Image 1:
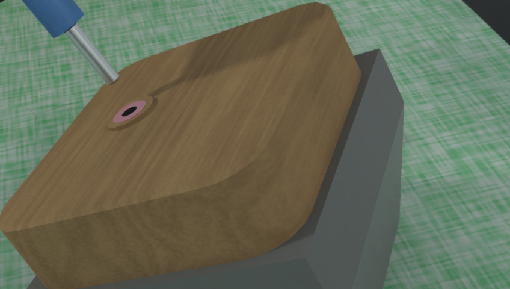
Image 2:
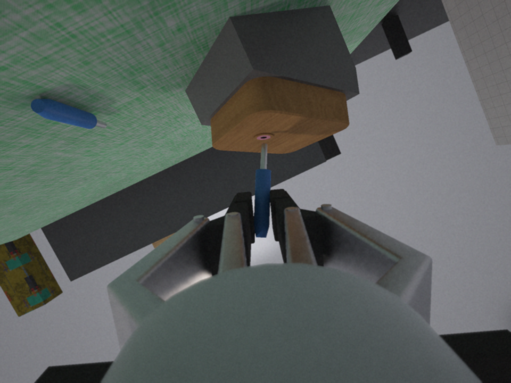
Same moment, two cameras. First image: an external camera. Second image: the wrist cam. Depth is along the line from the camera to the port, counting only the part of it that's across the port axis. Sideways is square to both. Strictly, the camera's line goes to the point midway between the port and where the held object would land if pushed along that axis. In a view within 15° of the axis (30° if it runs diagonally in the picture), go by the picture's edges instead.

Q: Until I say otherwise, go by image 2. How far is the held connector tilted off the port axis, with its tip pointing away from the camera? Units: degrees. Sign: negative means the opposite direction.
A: 4

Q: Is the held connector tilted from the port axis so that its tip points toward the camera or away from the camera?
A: away

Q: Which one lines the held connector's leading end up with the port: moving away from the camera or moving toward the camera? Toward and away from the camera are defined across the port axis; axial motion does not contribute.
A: away

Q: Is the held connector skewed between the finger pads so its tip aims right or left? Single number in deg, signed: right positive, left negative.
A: 7

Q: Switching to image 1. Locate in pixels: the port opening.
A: (129, 111)

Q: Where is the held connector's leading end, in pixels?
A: (114, 81)

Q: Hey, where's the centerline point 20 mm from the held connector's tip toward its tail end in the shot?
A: (63, 19)

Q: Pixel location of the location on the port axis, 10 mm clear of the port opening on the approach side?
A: (108, 78)

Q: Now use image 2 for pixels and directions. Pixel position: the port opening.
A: (263, 137)

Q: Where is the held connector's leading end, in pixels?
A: (264, 143)

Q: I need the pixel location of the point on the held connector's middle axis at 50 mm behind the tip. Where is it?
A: (261, 221)

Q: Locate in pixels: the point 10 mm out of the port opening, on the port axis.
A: (265, 152)

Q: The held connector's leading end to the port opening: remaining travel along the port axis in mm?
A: 6.3 mm

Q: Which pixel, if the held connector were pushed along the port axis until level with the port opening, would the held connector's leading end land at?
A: (263, 134)

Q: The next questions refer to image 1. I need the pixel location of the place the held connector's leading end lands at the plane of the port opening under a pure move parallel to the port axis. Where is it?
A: (127, 101)
